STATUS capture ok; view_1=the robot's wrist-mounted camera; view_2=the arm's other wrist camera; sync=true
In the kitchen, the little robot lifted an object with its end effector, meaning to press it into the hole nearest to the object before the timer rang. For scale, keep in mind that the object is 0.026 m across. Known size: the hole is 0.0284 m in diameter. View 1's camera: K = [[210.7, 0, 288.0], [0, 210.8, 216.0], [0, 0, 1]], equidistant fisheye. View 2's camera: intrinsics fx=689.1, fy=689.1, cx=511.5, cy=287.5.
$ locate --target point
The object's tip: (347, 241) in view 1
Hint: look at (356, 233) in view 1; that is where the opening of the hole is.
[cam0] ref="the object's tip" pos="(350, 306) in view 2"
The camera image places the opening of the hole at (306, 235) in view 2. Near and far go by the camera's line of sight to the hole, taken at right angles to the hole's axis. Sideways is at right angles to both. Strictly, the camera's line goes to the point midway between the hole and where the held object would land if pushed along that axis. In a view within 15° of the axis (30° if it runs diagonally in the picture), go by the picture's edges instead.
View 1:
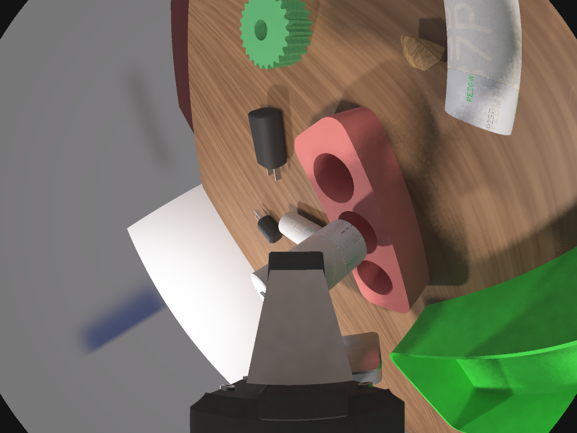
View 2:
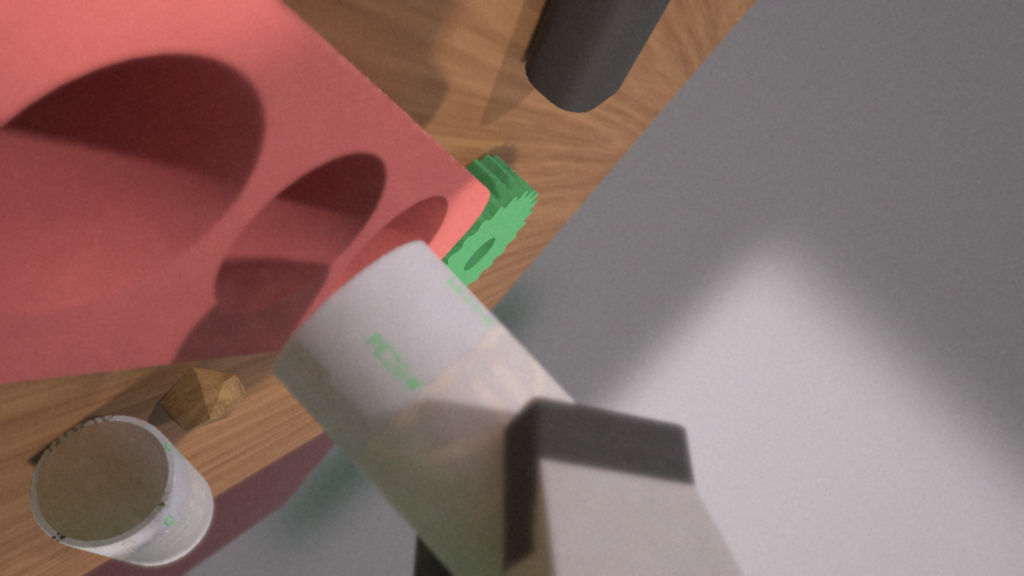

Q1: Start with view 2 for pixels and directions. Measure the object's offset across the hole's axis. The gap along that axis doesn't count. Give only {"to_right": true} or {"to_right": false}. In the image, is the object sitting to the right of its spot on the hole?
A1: {"to_right": false}
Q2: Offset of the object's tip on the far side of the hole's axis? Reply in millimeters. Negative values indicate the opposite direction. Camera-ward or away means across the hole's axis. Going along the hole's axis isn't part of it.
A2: +3
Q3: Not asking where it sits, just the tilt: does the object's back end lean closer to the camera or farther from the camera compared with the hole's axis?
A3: farther
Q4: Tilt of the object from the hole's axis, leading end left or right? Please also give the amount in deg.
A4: right, 2 degrees
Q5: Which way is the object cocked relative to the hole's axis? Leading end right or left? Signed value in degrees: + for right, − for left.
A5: +2
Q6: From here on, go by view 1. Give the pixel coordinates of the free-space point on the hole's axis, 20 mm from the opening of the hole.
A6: (332, 254)
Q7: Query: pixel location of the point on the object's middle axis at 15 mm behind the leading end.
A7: (327, 257)
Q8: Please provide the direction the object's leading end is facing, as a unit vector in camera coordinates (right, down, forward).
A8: [0.78, -0.44, 0.45]
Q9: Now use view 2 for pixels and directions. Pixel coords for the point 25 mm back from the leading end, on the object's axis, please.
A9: (478, 445)
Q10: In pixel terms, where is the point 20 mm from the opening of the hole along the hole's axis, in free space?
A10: (412, 340)
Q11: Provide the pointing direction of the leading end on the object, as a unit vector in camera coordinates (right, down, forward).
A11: [-0.69, -0.72, 0.07]
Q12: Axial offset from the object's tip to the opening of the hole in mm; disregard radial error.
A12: 10 mm
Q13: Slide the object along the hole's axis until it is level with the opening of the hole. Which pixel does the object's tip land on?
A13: (298, 253)
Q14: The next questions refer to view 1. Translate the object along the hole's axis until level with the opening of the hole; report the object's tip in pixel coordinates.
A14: (359, 230)
